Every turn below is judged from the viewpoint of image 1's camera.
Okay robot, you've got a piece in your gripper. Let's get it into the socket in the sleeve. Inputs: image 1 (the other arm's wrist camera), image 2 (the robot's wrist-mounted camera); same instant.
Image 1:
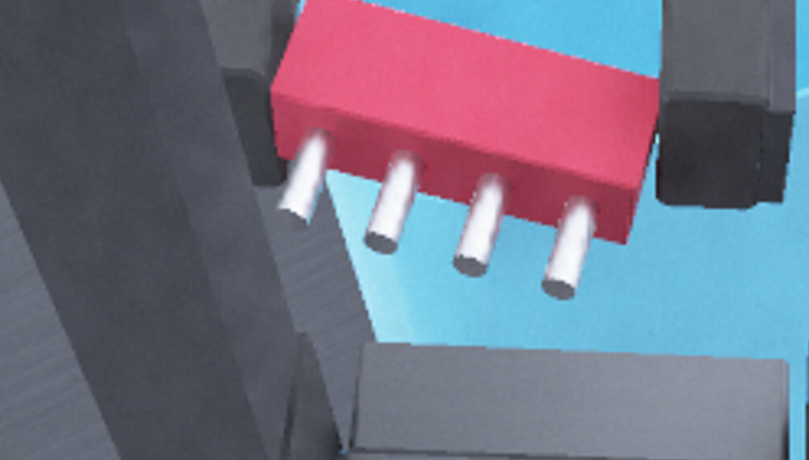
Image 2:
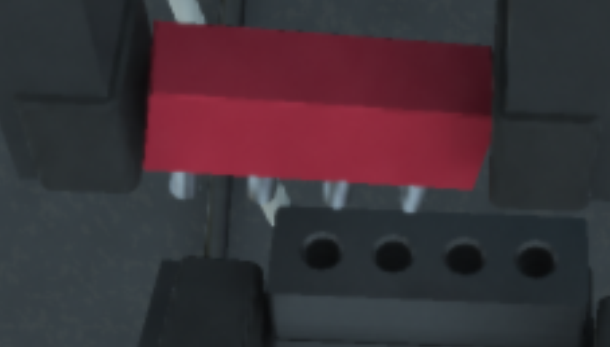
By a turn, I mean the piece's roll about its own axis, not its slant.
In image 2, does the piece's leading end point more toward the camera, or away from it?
away
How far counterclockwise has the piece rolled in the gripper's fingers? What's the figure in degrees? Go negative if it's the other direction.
-6
